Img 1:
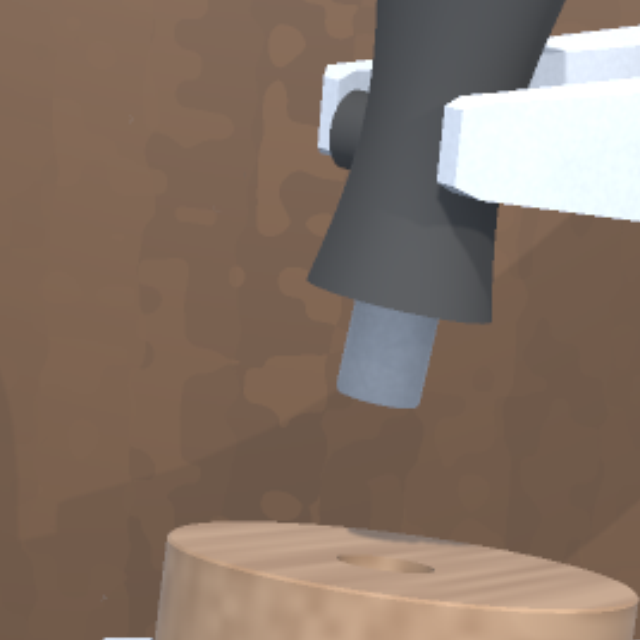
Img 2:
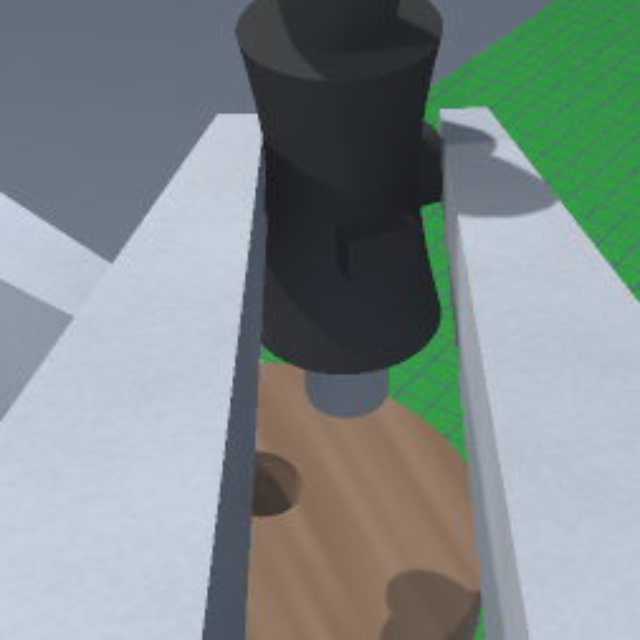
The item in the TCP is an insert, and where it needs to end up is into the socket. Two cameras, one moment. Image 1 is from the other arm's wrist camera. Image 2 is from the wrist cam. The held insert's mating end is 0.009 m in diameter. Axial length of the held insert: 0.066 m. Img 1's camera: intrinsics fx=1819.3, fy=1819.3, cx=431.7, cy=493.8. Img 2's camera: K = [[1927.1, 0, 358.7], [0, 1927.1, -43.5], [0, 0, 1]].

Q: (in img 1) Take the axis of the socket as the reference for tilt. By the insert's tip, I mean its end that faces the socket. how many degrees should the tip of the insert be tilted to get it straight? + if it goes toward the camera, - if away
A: +7°
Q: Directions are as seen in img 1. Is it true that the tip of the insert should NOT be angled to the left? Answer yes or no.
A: yes
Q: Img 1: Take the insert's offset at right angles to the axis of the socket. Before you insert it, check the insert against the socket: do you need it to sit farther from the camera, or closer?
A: Closer
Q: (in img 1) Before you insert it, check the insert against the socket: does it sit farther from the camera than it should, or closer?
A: Farther
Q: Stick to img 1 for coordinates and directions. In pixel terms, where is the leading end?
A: [377, 397]
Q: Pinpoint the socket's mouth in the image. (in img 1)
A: [385, 563]
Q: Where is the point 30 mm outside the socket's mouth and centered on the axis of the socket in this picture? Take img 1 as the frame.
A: [424, 272]
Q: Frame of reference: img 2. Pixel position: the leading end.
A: [347, 391]
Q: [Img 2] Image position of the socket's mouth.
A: [257, 483]
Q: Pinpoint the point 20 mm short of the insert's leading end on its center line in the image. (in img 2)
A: [344, 238]
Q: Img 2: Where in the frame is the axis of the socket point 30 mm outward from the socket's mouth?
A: [288, 268]
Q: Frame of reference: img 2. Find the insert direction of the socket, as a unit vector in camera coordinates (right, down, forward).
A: [-0.13, 0.88, 0.46]
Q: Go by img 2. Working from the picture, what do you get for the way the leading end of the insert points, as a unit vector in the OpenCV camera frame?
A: [0.01, 0.88, 0.47]
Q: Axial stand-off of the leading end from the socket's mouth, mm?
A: 16 mm
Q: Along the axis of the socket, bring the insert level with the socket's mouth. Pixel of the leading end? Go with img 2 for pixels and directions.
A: [328, 505]
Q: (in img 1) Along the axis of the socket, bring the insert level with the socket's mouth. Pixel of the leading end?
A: [357, 550]
